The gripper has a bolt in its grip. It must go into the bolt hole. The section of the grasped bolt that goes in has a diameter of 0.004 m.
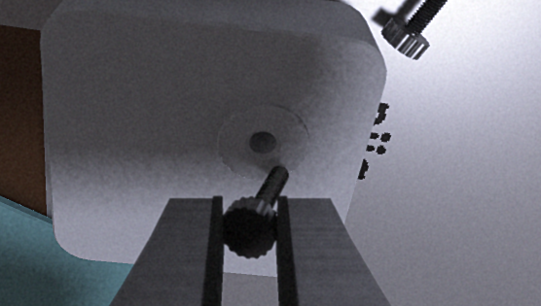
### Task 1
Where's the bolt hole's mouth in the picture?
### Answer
(262, 145)

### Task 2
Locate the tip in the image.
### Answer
(280, 174)

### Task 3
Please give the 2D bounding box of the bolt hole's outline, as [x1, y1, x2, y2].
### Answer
[248, 134, 276, 156]

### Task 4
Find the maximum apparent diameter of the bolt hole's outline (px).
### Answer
28 px

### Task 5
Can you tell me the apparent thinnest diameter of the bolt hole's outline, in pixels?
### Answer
22 px

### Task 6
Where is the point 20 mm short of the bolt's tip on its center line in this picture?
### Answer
(251, 224)

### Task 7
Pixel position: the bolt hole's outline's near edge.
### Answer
(262, 134)

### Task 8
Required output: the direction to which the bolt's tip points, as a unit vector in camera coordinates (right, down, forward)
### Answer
[0.29, -0.27, 0.92]

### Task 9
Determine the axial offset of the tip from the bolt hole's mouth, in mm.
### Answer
0.8 mm

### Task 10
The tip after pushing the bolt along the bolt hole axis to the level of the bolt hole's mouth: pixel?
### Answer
(279, 171)

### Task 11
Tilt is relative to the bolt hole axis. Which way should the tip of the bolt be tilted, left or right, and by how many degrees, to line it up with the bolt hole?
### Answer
Left, 16 degrees

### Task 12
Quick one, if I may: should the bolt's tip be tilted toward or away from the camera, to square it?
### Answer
Toward

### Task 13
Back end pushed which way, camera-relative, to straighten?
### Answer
Away from the camera.

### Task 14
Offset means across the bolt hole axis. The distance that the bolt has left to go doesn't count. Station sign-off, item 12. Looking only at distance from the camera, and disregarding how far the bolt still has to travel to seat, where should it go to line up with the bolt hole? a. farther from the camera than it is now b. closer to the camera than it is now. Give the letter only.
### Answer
b

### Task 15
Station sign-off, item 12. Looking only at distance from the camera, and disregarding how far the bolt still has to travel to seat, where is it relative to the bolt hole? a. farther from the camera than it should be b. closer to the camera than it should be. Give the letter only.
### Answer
a

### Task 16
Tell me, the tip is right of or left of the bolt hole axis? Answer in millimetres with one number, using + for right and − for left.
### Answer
3.1

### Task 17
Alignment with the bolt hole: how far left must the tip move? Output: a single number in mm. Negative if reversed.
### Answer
3.1

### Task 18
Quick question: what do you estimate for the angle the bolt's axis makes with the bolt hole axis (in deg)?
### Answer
21°
